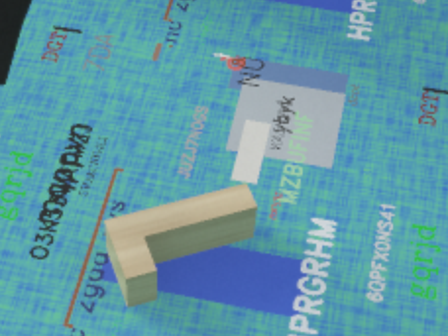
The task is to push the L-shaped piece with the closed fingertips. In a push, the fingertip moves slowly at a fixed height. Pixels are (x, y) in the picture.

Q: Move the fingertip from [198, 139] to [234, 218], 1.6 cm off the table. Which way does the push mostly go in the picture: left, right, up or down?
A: down

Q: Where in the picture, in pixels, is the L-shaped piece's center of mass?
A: [171, 238]

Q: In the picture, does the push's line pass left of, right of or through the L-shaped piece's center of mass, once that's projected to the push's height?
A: Right of it

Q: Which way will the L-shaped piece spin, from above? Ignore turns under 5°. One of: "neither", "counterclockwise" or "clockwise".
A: clockwise
